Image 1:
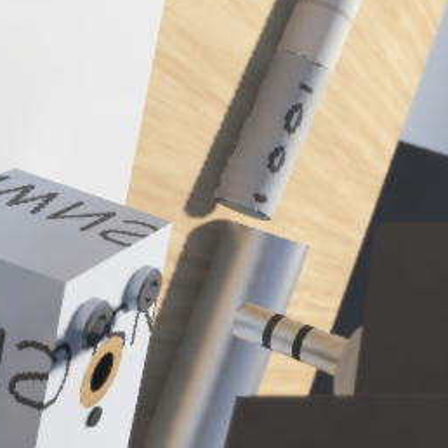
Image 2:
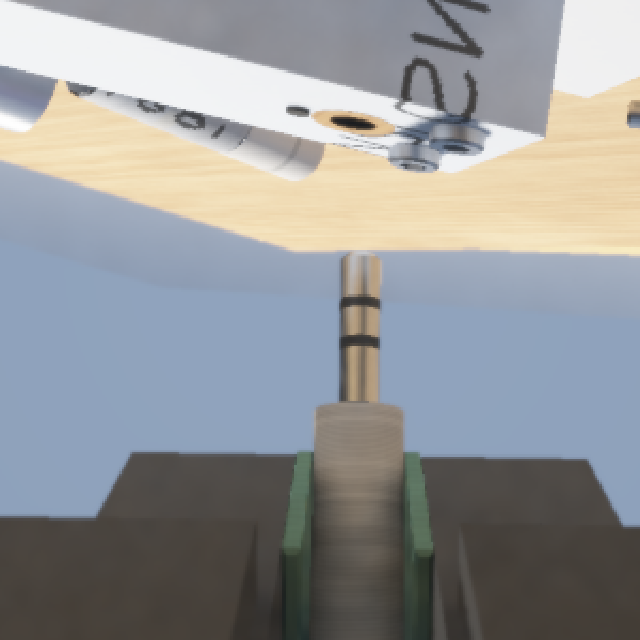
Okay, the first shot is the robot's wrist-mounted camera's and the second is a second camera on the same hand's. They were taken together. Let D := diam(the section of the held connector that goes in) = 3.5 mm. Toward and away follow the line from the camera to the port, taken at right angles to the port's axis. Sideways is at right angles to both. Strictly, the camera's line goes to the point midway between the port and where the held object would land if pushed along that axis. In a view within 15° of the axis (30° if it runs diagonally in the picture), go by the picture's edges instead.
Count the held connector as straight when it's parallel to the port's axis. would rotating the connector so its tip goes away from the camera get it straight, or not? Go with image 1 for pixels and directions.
no

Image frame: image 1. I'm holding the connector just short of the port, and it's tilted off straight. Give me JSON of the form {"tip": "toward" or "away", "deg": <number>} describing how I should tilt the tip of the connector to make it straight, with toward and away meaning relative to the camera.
{"tip": "toward", "deg": 12}

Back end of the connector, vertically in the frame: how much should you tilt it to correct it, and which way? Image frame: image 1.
2°, up

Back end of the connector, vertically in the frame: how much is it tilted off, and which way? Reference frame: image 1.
2°, down

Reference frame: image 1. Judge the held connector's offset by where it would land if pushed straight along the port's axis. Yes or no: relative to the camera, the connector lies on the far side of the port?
Yes

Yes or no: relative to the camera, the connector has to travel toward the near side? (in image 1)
Yes
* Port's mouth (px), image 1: (101, 371)
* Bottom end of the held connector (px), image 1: (238, 317)
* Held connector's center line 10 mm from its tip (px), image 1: (321, 349)
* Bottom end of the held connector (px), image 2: (360, 255)
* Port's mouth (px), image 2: (353, 122)
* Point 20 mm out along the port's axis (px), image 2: (313, 363)
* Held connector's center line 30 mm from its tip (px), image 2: (356, 605)
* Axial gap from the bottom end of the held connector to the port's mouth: 9.1 mm
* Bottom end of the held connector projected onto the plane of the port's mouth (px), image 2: (376, 154)
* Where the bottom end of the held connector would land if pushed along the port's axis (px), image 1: (158, 289)

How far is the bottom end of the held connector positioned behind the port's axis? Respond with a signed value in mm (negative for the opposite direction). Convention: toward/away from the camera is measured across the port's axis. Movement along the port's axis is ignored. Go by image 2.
10.0

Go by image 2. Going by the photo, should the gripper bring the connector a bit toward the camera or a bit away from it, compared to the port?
A bit toward the camera, 10.0 mm.

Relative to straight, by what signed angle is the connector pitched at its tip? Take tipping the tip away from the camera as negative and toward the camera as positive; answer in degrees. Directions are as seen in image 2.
-10°

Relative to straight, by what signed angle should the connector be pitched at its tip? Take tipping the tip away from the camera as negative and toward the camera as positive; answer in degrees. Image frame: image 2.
+10°
